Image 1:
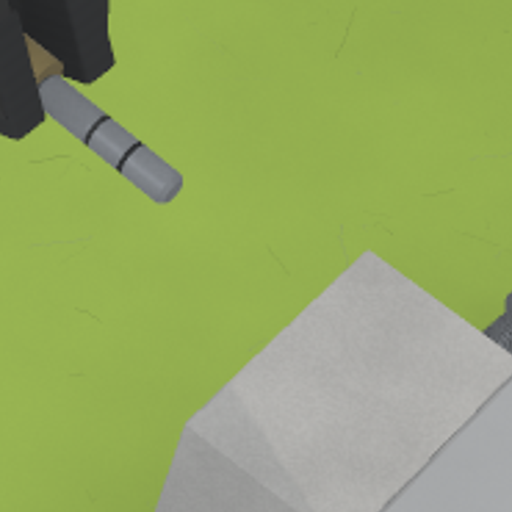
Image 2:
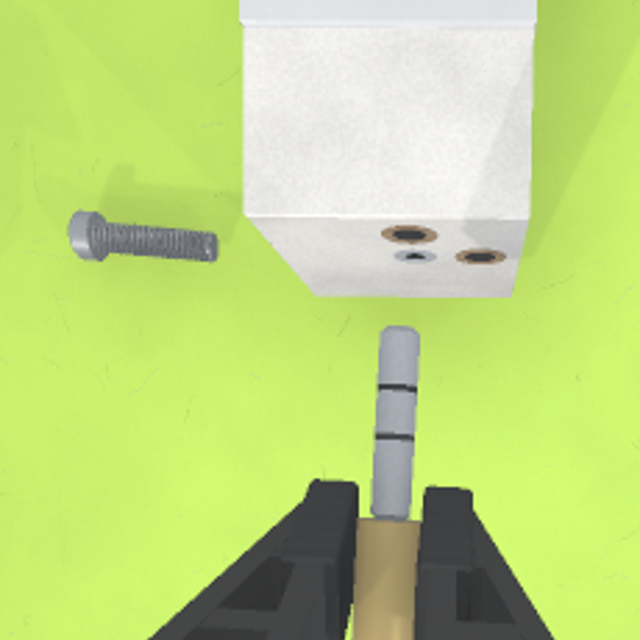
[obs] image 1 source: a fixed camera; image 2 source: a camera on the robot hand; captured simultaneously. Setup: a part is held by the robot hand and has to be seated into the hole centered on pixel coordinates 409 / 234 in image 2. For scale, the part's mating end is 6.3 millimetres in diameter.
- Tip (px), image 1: (173, 192)
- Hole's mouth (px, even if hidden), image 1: (254, 377)
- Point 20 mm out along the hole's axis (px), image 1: (164, 307)
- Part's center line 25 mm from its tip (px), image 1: (64, 103)
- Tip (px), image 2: (400, 328)
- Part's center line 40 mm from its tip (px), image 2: (386, 582)
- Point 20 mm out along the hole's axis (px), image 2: (408, 338)
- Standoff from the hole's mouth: 24 mm
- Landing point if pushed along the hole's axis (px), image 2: (401, 169)
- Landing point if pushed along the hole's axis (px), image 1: (287, 277)
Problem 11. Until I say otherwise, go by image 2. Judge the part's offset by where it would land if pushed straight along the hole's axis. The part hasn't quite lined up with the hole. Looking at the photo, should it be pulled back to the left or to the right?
It should be pulled back to the right.
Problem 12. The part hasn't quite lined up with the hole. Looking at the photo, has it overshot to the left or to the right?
It has overshot to the left.
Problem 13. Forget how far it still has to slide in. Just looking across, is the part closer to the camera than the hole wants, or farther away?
closer
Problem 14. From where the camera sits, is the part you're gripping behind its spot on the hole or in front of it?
In front
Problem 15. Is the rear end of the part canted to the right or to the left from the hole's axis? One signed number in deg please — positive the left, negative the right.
3
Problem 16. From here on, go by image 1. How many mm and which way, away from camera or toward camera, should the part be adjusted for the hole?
26 mm away from the camera.
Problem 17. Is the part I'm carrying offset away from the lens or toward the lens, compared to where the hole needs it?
It's offset toward the lens.
